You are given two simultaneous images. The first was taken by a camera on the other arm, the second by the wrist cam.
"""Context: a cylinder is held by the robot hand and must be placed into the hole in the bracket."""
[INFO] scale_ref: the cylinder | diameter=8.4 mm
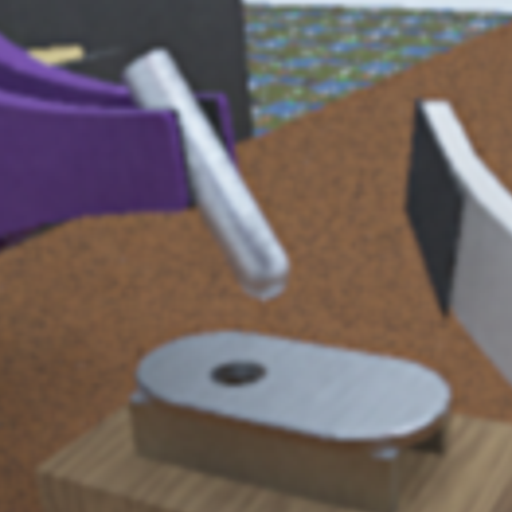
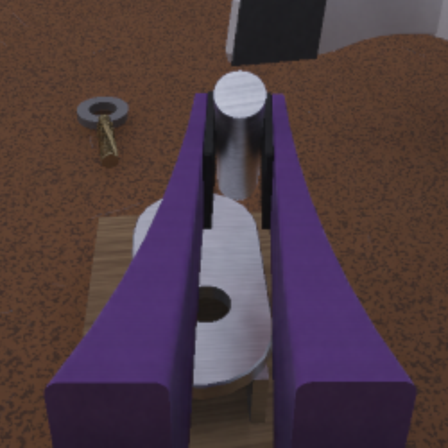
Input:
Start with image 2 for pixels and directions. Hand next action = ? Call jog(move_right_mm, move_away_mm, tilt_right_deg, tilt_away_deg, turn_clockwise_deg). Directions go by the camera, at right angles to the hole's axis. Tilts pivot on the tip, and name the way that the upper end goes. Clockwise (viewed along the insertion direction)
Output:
jog(-5.2, -13.4, 1, 35, 0)
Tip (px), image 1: (276, 294)
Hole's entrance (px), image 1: (238, 373)
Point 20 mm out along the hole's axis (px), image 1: (229, 267)
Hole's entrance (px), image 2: (206, 303)
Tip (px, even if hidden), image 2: (237, 186)
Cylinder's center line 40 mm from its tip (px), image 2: (239, 103)
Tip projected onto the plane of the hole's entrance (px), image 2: (233, 259)
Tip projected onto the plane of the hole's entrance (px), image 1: (283, 402)
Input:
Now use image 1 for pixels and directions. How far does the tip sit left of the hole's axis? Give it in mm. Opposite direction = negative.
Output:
-7.4
